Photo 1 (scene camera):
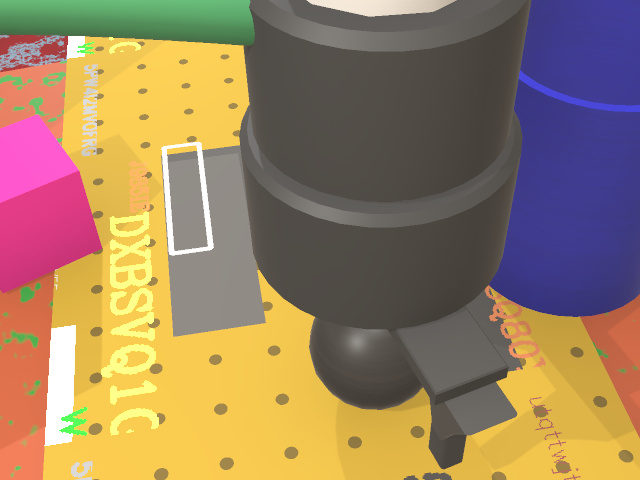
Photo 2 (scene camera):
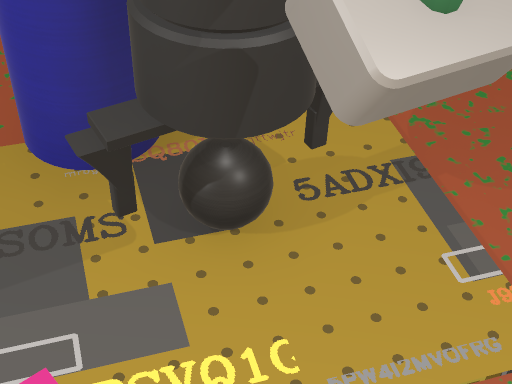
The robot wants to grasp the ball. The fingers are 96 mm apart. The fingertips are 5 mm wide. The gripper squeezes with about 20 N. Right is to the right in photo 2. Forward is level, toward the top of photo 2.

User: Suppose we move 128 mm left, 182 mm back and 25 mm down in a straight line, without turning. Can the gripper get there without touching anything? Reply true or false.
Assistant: false
